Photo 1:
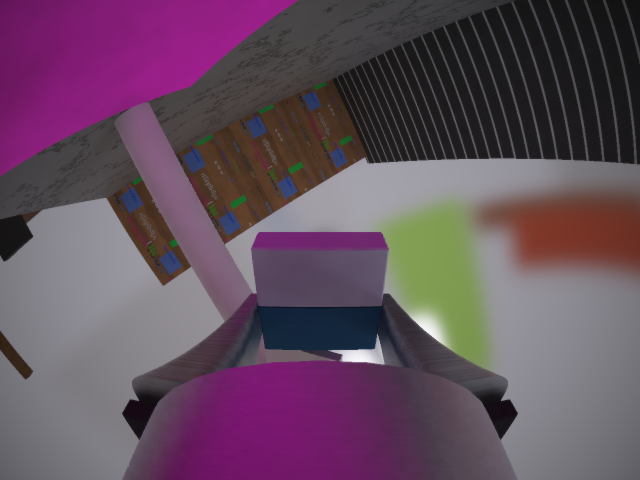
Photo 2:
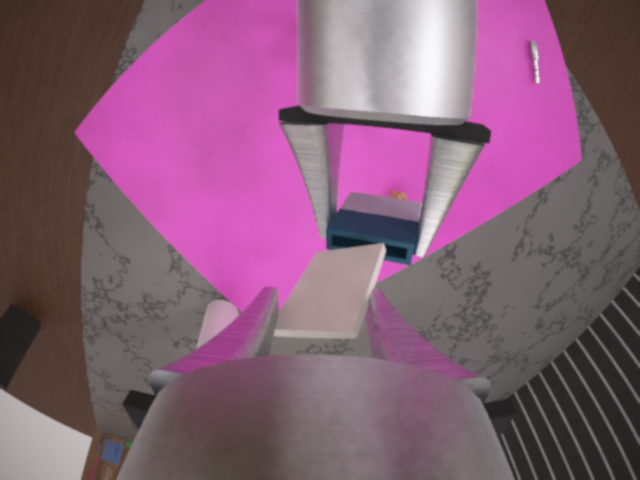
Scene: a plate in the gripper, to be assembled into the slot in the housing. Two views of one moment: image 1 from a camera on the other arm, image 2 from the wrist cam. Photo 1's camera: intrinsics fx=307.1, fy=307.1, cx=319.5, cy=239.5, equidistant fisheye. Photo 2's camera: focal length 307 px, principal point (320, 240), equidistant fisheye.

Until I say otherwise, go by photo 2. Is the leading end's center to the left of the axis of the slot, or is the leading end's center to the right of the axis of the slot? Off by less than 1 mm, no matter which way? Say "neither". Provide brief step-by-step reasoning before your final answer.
Leading end at (349, 251), slot at (368, 247)
Gap along the axis ≈ 5.1 mm
Pushed straight in, it lands at (352, 245)
Its miss has a component of 15.1 px to the left
Scale that way ≈ 1.99 px/mm
Offset = 15.1 / 1.99 = 7.6 mm
So: left
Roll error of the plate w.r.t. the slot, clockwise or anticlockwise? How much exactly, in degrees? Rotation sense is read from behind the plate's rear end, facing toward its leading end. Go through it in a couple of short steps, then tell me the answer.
Across its leading end, its midline runs from (318, 255) to (384, 246)
Matched to the slot, that would run from (315, 244) to (386, 258)
So it's rolled about 21° anticlockwise
So: 21° anticlockwise
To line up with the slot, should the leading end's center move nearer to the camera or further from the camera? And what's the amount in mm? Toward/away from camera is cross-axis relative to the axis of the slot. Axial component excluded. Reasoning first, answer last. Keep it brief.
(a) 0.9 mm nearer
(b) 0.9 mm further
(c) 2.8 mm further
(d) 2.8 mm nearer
Photo 2: leading end at (349, 251), slot at (368, 247)
Photo 1: leading end at (301, 346), slot at (320, 339)
Let g be the gap along the axis, d the offset away from photo 2's camera, and s the offset to the right in photo 2
s ≈ -7.6 mm
In photo 2 it looks 5.1 mm out along the axis: 0.6 g + 0.8 d + 0.03 s = 5.1
In photo 1 it looks 3.2 mm out along the axis: 0.71 g - 0.68 d - 0.2 s = 3.2
Solving: g = 5.1 mm, d = 2.8 mm
So: d
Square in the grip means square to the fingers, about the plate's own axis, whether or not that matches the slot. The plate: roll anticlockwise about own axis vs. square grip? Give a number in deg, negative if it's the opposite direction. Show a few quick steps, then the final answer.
Across its leading end, its midline runs from (318, 255) to (384, 246)
Square in the fingers, that would run from (315, 243) to (385, 259)
So it's rolled about 23° anticlockwise
So: 23
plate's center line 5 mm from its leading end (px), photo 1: (301, 354)
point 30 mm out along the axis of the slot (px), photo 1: (320, 382)
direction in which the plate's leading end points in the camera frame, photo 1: [0.00, -0.90, -0.45]
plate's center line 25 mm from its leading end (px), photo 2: (334, 284)
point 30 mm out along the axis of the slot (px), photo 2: (352, 286)
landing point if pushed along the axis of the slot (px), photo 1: (300, 338)
